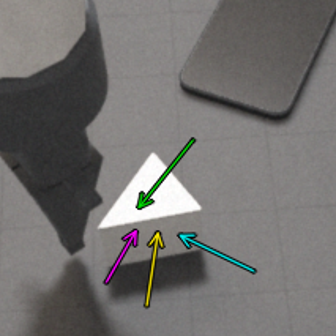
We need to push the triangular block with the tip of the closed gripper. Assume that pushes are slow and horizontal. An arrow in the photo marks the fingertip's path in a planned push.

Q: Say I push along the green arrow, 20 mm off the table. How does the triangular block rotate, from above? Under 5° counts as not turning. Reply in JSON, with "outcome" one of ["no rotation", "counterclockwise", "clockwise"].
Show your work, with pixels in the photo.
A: The push goes from [193, 140] to [139, 207].
In the photo, it goes mostly down.
The center of mass is at [153, 216].
The push's line passes left of the center of mass.
Pushing down, left of the center of mass, turns it counterclockwise.
Answer: {"outcome": "counterclockwise"}
